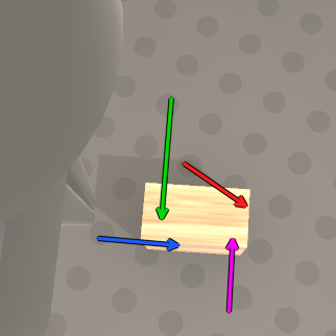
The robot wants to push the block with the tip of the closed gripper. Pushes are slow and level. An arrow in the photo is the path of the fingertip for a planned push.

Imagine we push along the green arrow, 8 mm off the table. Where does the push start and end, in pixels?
From (171, 98) to (161, 217)

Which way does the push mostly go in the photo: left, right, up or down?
down

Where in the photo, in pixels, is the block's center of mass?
(195, 221)

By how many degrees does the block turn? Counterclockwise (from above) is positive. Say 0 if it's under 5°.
38
